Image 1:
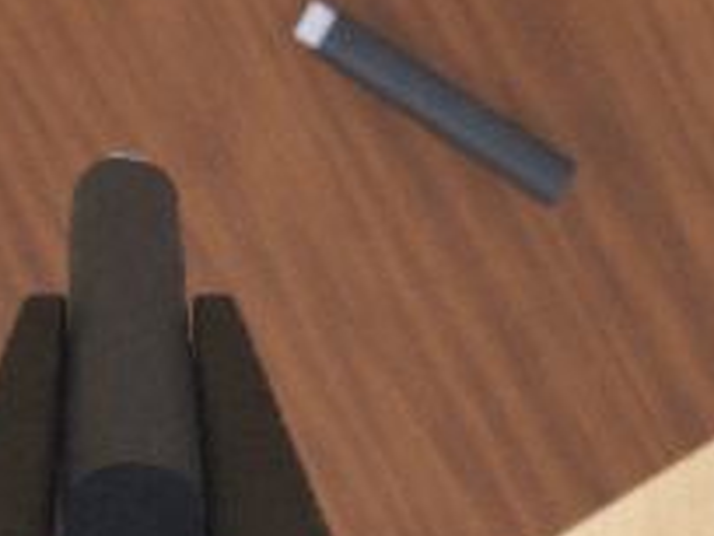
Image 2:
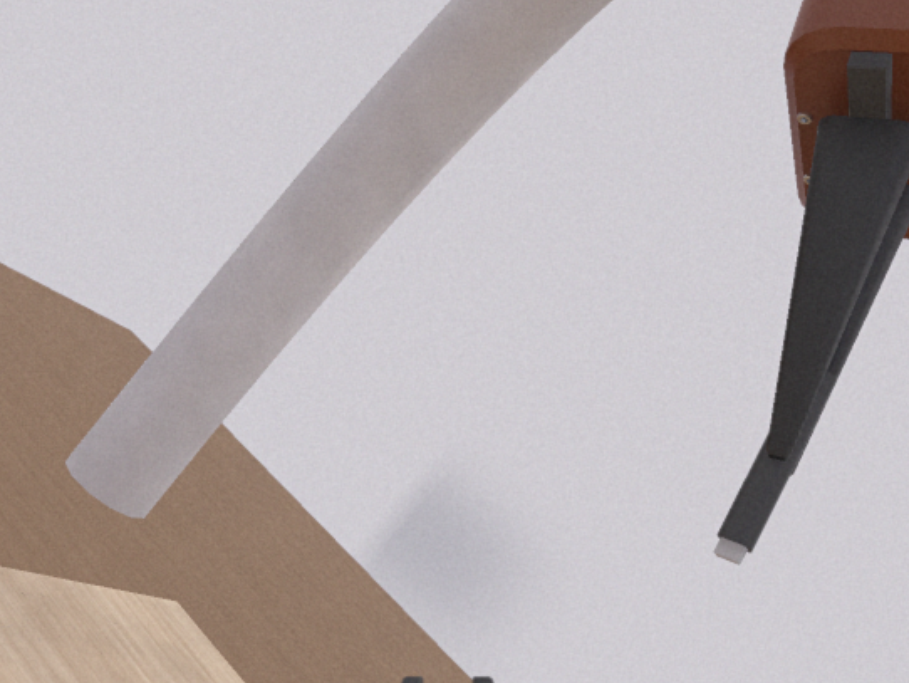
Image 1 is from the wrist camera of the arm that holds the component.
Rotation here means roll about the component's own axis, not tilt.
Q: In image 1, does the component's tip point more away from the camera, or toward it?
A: Away

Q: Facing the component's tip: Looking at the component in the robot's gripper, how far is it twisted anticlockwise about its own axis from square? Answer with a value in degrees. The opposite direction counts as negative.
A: 9

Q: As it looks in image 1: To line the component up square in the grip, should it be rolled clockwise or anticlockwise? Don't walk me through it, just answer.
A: Anticlockwise
